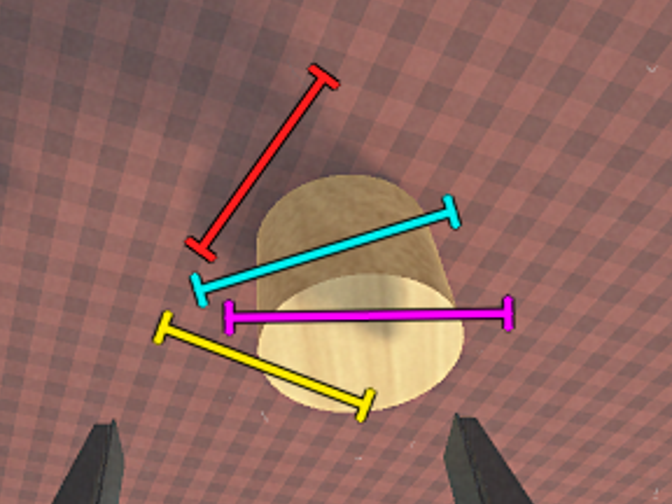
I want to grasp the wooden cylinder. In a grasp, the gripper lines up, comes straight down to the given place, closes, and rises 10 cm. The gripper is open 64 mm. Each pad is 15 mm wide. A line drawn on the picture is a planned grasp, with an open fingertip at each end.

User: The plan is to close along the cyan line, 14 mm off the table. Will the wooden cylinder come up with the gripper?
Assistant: Yes.
